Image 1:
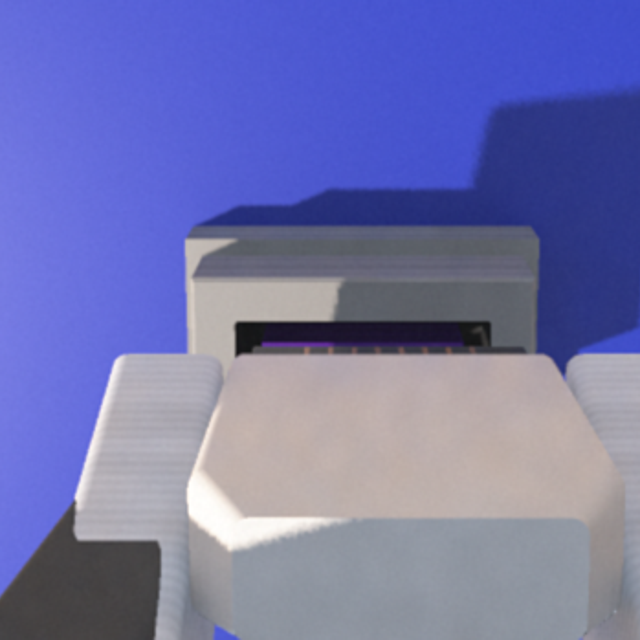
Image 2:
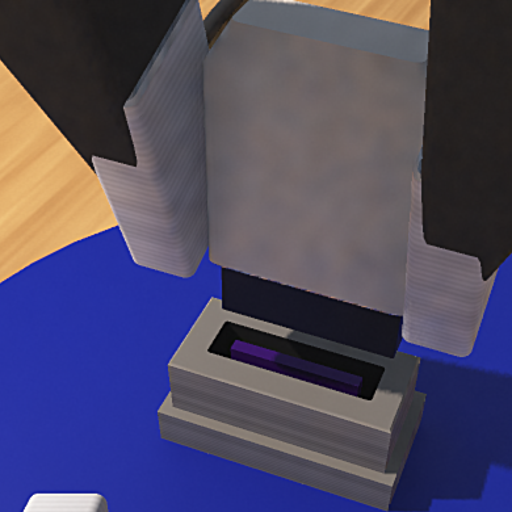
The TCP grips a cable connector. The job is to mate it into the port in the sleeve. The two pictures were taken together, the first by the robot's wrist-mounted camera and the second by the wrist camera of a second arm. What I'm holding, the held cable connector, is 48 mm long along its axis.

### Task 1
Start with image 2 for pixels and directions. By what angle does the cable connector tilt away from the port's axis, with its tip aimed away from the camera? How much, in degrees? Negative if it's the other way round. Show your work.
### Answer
If it were straight, the cable connector would be seen about 45° from end-on
It's seen about 48° from end-on
Its rear end leans 48 - 45 = 3° away from the camera, so its tip points towards the camera
Answer: -3
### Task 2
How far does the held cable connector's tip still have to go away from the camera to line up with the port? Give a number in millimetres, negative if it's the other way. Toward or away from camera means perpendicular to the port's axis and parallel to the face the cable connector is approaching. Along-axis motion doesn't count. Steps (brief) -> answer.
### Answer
Image 2: tip at (314, 319), port at (296, 359)
Image 1: tip at (388, 380), port at (362, 354)
Let g be the gap along the axis, d the offset away from image 2's camera, and s the offset to the right in image 2
s ≈ 2.6 mm
In image 2 it looks 6.4 mm out along the axis: 0.68 g + 0.74 d - 0.01 s = 6.4
In image 1 it looks 2.8 mm out along the axis: 0.31 g - 0.91 d - 0.27 s = 2.8
Solving: g = 9.9 mm, d = -0.5 mm
Answer: +0.5
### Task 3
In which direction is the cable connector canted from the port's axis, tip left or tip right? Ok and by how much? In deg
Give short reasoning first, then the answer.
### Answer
Tip at (314, 319)
30 mm back along its center line: (326, 154)
If it were straight, that would be at (322, 160)
The difference has a component of 3.6 px right
At about 7.44 px/mm, that's 3.6 / 7.44 = 0.5 mm
Its rear end leans asin(0.5 / 30) = 1° that way, so its tip points left
Answer: left, 1 deg
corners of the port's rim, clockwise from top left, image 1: (234, 320), (492, 320), (490, 387), (235, 387)
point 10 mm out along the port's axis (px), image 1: (363, 383)
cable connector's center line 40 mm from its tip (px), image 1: (405, 534)
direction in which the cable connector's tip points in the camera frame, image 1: [0.00, -0.14, 0.99]
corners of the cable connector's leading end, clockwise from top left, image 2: (240, 282), (406, 329), (393, 360), (221, 310)
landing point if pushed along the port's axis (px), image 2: (311, 362)
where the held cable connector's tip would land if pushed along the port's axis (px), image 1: (386, 351)
